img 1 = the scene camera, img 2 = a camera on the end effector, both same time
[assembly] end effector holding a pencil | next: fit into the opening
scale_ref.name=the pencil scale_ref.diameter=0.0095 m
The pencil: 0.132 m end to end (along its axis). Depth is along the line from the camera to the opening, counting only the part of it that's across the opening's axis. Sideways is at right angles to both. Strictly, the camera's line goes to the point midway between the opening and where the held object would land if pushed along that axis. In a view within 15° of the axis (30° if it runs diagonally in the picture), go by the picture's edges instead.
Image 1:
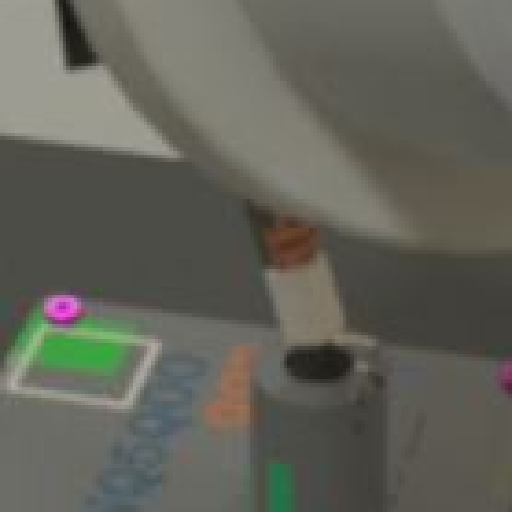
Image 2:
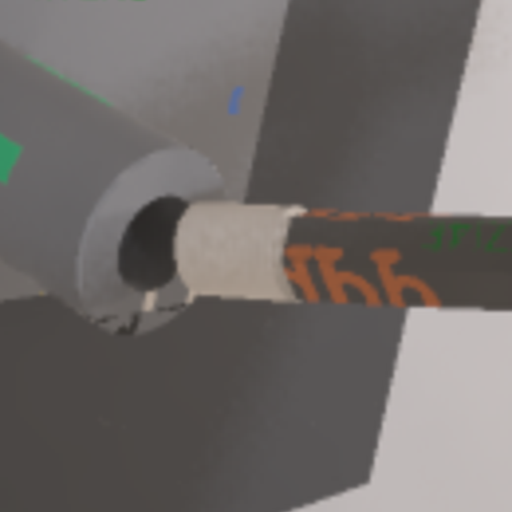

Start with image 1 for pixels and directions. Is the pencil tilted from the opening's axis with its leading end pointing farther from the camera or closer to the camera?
closer
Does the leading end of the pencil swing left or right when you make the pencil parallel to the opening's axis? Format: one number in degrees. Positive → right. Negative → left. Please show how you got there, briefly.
Leading end at (316, 337)
10 mm back along its center line: (298, 277)
If it were straight, that would be at (316, 283)
The difference has a component of 18.1 px left
At about 6.66 px/mm, that's 18.1 / 6.66 = 2.7 mm
Its rear end leans asin(2.7 / 10) = 16° that way, so its leading end points right
Answer: -16
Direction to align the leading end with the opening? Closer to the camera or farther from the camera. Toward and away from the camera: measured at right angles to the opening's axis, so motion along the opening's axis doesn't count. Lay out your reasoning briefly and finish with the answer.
Image 1: leading end at (316, 337), opening at (319, 362)
Image 2: leading end at (193, 247), opening at (157, 244)
Let g be the gap along the axis, d the offset away from image 1's camera, and s the offset to the right in image 1
s ≈ -0.3 mm
In image 1 it looks 3.8 mm out along the axis: 0.81 g + 0.59 d = 3.8
In image 2 it looks -1.7 mm across the axis (down is positive): -0.66 d + 0.75 s = -1.7
Solving: g = 3.1 mm, d = 2.2 mm
Answer: closer
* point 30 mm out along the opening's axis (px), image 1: (318, 197)
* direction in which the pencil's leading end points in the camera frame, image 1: [0.27, 0.90, 0.36]
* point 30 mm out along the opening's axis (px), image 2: (381, 371)
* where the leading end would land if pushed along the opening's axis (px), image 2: (172, 235)
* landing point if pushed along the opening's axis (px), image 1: (316, 354)
